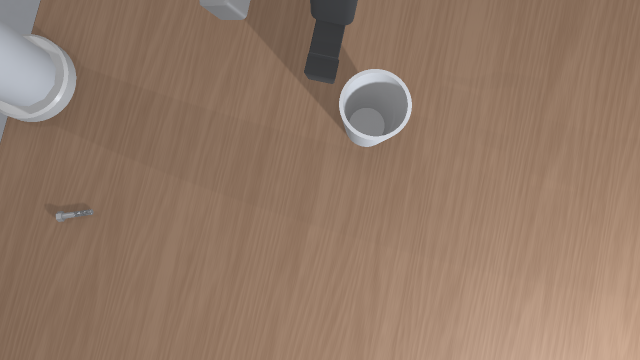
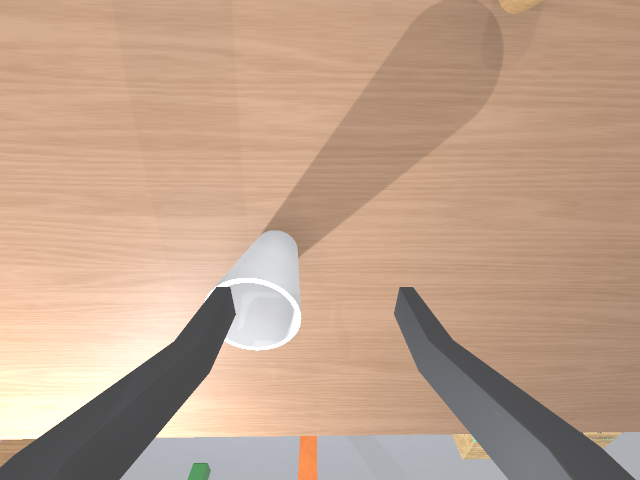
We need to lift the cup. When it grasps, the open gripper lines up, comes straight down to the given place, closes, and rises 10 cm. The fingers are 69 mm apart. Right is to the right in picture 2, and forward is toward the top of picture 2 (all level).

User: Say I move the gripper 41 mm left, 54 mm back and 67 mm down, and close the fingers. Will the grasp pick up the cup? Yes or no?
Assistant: Yes
